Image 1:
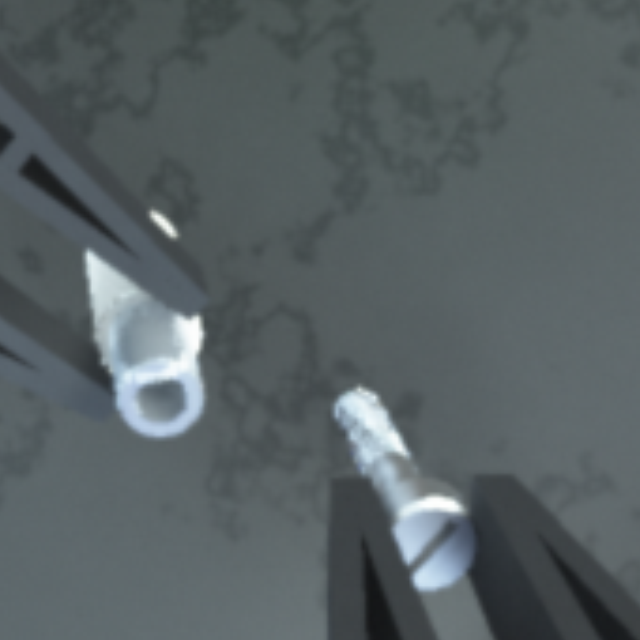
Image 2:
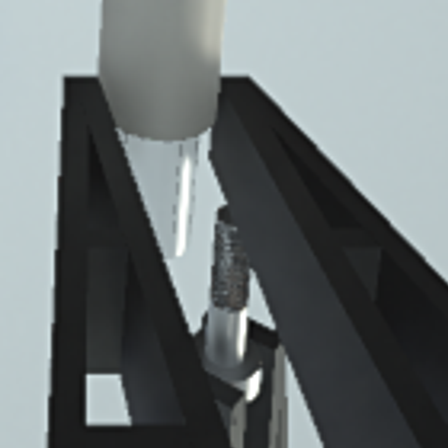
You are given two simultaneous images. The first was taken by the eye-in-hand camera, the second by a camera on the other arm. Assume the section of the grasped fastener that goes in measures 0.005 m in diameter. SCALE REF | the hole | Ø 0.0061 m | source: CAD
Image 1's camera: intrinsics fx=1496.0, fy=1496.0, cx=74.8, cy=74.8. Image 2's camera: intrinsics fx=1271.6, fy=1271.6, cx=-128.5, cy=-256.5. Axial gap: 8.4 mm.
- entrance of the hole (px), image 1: (161, 400)
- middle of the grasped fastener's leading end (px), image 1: (356, 409)
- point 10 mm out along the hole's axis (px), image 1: (169, 444)
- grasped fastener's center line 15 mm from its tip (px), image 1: (396, 483)
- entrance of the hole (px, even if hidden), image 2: (145, 234)
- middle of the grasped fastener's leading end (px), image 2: (236, 215)
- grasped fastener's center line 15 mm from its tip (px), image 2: (227, 311)
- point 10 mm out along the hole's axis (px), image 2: (140, 306)
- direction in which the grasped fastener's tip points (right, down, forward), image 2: [-0.02, -0.95, -0.32]
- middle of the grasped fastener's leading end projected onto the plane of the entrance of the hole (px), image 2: (241, 158)
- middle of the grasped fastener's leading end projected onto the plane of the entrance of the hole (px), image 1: (340, 373)
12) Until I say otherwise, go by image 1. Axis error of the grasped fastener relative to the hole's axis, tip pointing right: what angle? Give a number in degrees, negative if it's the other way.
-2
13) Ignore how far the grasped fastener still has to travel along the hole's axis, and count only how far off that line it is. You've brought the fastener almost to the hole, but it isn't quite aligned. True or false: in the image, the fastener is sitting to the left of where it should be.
False
